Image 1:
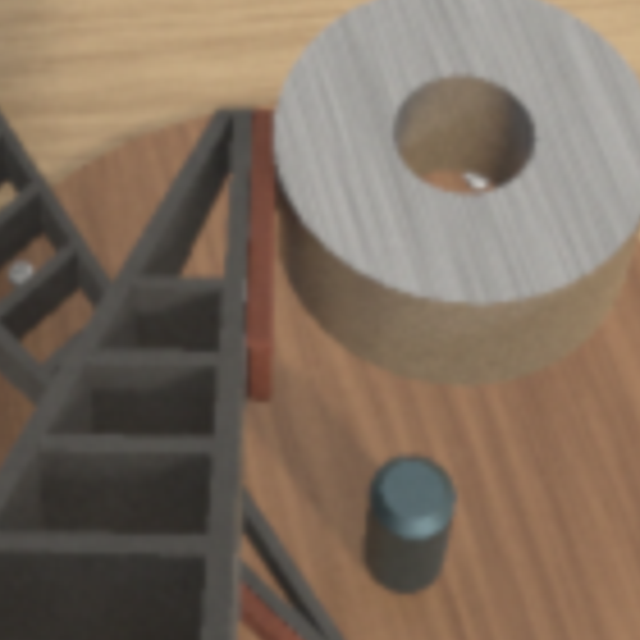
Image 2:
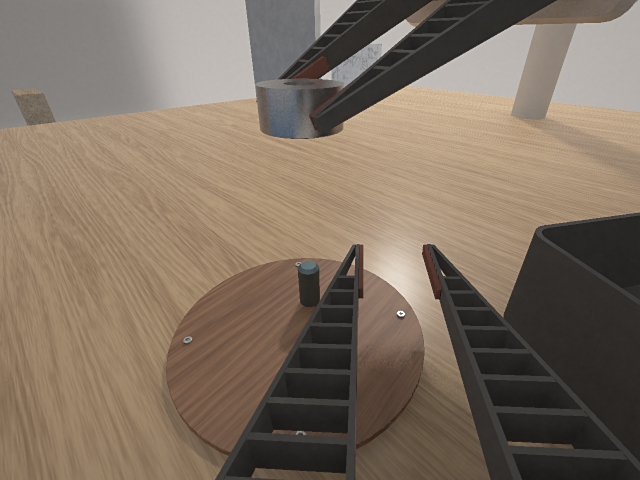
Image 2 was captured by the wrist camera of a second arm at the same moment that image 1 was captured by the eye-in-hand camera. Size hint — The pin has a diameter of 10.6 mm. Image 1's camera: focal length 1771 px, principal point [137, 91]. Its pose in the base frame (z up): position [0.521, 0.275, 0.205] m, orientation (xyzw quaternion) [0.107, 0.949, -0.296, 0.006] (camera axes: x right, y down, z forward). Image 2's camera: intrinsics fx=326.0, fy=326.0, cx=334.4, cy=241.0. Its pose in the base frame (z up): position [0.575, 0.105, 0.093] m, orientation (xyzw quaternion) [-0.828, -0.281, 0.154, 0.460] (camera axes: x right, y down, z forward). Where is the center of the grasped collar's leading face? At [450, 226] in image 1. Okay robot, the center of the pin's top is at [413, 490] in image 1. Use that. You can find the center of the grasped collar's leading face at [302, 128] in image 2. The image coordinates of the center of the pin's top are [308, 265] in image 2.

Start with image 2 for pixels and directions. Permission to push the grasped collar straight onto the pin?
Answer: Yes. It's lined up and straight, so slide it straight on.
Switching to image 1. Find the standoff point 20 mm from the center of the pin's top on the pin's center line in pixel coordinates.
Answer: [422, 423]
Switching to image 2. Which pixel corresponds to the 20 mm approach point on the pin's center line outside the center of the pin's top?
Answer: [306, 229]
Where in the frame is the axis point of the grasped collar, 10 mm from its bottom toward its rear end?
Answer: [300, 100]
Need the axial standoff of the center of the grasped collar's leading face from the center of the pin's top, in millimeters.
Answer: 64.7
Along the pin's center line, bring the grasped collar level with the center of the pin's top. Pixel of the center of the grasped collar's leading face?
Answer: [308, 264]
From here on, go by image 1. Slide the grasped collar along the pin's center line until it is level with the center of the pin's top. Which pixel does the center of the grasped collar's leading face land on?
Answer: [412, 492]
